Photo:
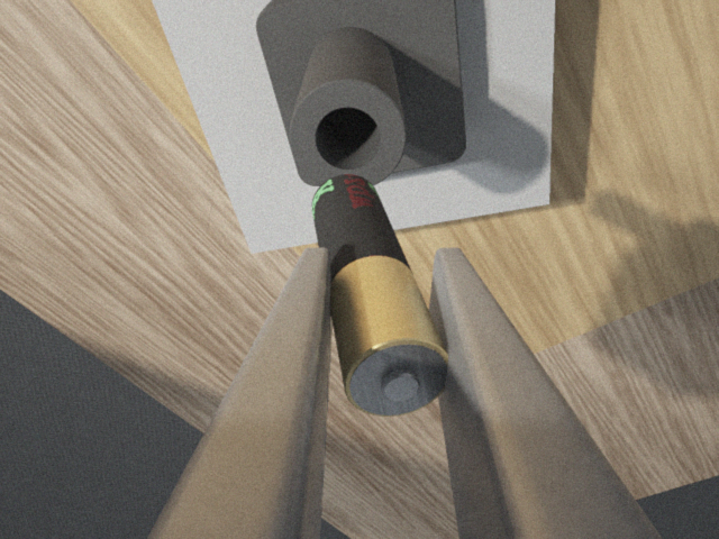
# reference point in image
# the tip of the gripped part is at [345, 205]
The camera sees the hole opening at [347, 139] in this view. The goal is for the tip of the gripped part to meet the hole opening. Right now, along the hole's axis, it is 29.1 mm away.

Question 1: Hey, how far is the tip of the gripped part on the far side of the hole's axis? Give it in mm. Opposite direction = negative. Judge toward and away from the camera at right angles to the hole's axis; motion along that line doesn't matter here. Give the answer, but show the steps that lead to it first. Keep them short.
Leading end at [345, 205], hole at [347, 139]
Gap along the axis ≈ 29.1 mm
Pushed straight in, it lands at [348, 148]
Its miss has a component of 9.2 px away from the camera
Scale that way ≈ 3.75 px/mm
Offset = 9.2 / 3.75 = 2.5 mm
Answer: 2.5
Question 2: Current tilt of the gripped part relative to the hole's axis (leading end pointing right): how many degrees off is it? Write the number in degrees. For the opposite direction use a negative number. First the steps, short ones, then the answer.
Leading end at [345, 205]
50 mm back along its center line: [399, 381]
If it were straight, that would be at [337, 394]
The difference has a component of 61.1 px right
At about 7.71 px/mm, that's 61.1 / 7.71 = 7.9 mm
Its tail end leans asin(7.9 / 50) = 9° that way, so its leading end points left
Answer: -9
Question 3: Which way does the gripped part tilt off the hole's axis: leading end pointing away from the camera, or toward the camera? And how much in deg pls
away, 3°
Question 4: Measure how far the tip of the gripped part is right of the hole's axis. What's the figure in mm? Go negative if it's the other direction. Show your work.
Leading end at [345, 205], hole at [347, 139]
Gap along the axis ≈ 29.1 mm
Pushed straight in, it lands at [348, 148]
Its miss has a component of 0.7 px right
Scale that way ≈ 3.95 px/mm
Offset = 0.7 / 3.95 = 0.2 mm
Answer: 0.2
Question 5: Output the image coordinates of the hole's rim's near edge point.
[349, 107]
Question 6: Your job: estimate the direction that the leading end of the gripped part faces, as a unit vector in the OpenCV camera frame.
[-0.16, -0.56, 0.81]
